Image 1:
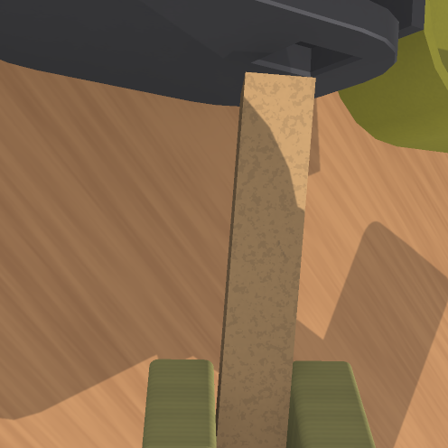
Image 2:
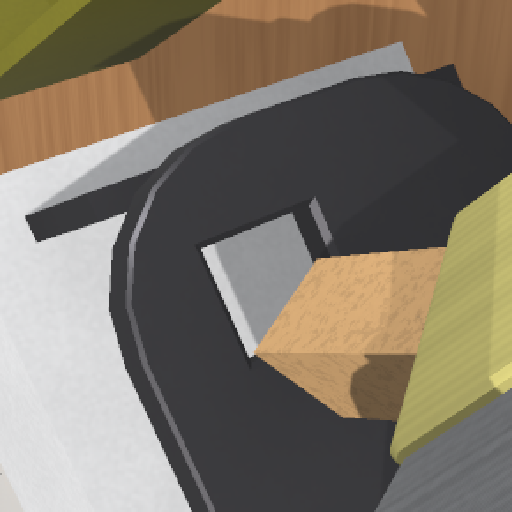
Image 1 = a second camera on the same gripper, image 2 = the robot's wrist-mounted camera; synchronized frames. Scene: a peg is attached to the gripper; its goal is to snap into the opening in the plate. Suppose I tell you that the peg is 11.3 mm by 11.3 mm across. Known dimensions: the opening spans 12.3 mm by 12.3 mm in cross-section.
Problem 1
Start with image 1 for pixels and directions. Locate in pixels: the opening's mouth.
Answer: (305, 60)
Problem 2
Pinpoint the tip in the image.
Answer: (276, 86)
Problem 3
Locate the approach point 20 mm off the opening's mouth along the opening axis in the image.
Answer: (301, 178)
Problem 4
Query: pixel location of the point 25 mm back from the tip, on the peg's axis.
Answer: (264, 235)
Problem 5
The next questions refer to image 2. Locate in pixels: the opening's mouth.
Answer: (283, 282)
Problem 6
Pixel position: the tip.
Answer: (330, 338)
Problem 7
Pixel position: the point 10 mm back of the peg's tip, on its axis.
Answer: (380, 337)
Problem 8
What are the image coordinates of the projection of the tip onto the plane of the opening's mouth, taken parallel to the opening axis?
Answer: (305, 341)
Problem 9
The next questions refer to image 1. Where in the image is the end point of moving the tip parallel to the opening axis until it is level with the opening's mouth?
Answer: (277, 52)
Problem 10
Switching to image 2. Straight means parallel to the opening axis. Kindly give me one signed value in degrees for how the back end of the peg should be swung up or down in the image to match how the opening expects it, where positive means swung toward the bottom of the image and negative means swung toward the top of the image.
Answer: -3.1°
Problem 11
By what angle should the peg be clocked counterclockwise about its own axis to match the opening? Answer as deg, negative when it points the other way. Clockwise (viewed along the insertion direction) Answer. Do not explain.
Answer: -31.3
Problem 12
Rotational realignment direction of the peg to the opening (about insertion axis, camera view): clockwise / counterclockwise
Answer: clockwise
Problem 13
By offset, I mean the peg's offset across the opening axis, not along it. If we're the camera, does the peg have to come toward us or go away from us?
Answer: toward us
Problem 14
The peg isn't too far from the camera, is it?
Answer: Yes, it is.
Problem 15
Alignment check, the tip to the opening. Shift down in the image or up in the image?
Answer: up
